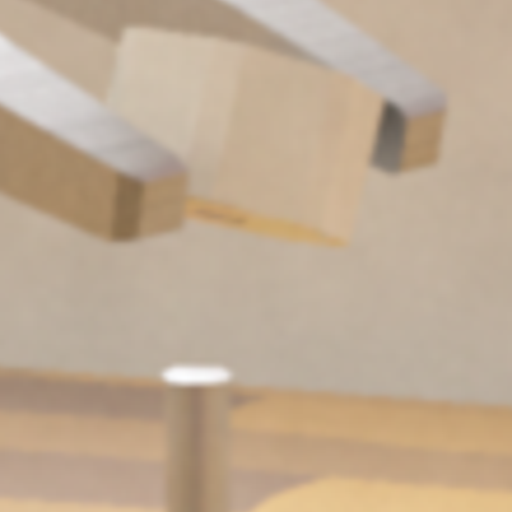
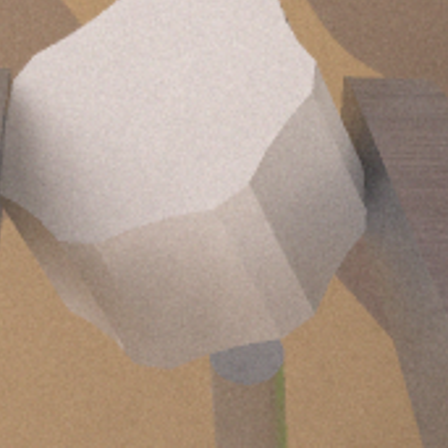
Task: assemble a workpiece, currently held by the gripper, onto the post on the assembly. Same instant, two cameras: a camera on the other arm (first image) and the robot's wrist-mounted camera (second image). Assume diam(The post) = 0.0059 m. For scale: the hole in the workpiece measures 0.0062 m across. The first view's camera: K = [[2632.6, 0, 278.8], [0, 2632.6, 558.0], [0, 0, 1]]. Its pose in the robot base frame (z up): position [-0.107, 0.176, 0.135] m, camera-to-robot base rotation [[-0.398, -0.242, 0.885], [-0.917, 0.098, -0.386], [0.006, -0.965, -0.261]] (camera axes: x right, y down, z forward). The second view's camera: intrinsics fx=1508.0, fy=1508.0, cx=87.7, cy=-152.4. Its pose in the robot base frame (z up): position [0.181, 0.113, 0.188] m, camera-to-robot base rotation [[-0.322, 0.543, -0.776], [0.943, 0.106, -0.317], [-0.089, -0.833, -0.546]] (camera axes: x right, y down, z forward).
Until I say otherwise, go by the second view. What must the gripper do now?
Tilt the workpiece's top 18 degrees right, pivoting on its leading end. Move the workpiece 1.9 mm right. Then slide it straight on.
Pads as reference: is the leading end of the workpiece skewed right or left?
Right
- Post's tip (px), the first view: (197, 375)
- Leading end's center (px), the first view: (215, 215)
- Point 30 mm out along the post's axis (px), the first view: (197, 32)
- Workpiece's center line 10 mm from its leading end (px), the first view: (241, 104)
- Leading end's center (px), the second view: (213, 227)
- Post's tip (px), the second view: (246, 352)
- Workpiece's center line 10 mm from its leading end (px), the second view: (164, 135)
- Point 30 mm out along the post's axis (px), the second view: (232, 62)
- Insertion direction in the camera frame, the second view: [0.09, 0.83, 0.55]
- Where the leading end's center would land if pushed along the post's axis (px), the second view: (221, 352)
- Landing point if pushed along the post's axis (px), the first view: (215, 372)
